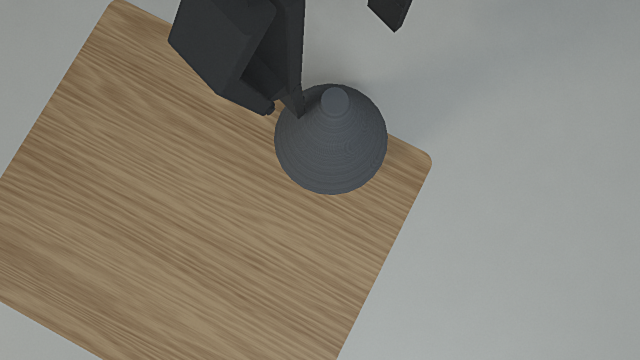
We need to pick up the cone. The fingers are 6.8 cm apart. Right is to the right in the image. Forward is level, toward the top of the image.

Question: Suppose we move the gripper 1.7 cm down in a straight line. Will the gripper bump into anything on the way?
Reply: Yes
